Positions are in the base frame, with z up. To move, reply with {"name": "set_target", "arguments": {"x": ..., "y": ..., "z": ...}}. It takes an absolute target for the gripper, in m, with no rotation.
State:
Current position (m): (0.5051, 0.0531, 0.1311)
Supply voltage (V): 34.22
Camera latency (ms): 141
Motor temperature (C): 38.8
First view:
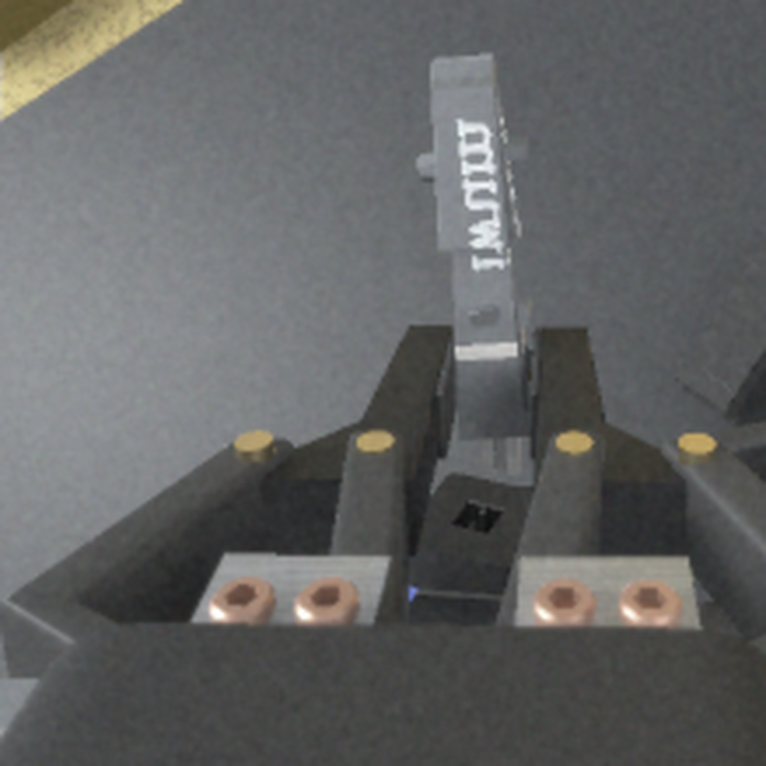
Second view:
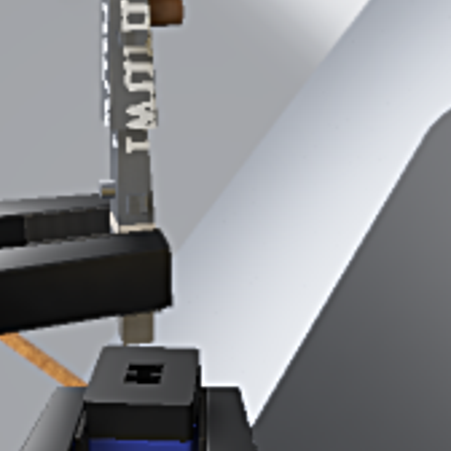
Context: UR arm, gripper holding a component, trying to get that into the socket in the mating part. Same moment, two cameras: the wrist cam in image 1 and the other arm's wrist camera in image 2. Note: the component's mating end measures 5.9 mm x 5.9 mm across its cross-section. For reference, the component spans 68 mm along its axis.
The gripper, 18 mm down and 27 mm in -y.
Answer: {"name": "set_target", "arguments": {"x": 0.5051, "y": 0.0261, "z": 0.1131}}
